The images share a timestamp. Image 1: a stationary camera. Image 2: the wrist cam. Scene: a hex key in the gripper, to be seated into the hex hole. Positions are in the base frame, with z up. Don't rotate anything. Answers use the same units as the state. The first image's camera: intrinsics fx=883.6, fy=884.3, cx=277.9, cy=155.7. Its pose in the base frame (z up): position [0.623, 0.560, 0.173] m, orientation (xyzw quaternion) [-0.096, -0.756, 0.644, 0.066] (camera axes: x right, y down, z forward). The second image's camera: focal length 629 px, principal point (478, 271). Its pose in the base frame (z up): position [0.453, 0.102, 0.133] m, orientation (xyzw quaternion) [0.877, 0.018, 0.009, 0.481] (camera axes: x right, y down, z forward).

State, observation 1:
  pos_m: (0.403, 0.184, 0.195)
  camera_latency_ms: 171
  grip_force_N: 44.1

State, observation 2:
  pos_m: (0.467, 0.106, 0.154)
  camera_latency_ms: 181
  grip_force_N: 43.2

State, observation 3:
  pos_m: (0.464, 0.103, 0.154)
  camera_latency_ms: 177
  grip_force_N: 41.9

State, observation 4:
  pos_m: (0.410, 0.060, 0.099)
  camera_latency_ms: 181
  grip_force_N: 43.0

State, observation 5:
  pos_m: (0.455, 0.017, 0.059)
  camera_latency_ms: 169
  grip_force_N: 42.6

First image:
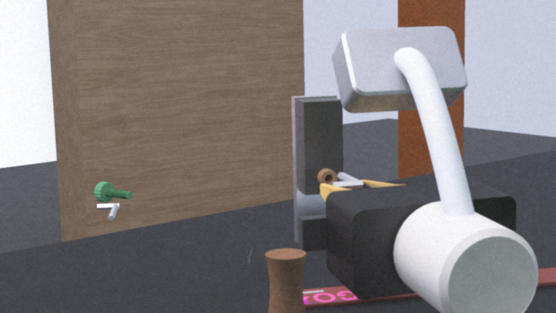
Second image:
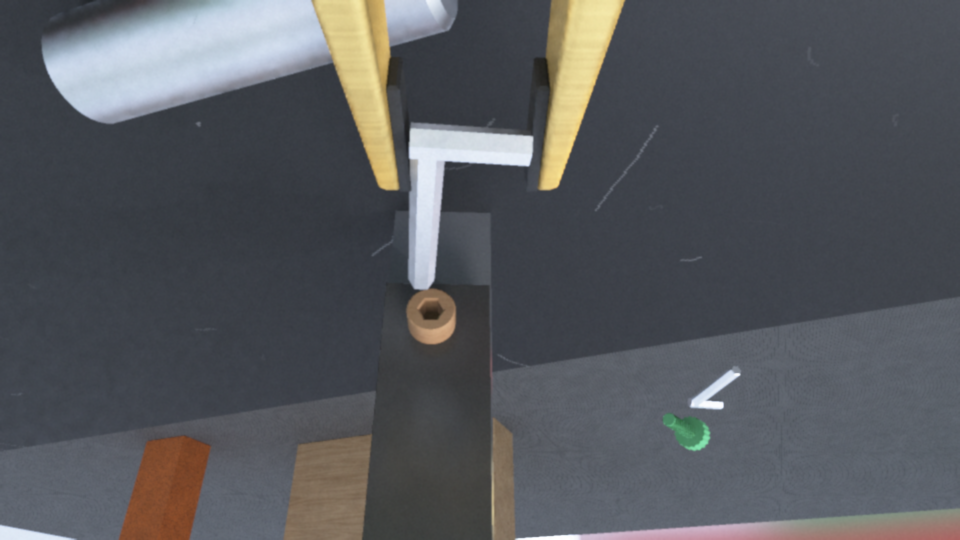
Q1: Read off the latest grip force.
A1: 42.6 N
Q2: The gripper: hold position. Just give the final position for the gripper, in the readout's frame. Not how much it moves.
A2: (0.455, 0.017, 0.059)
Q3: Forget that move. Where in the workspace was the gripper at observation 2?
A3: (0.467, 0.106, 0.154)
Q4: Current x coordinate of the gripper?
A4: 0.455
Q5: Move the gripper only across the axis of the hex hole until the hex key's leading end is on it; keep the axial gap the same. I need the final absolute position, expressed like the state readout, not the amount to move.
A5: (0.456, 0.017, 0.053)
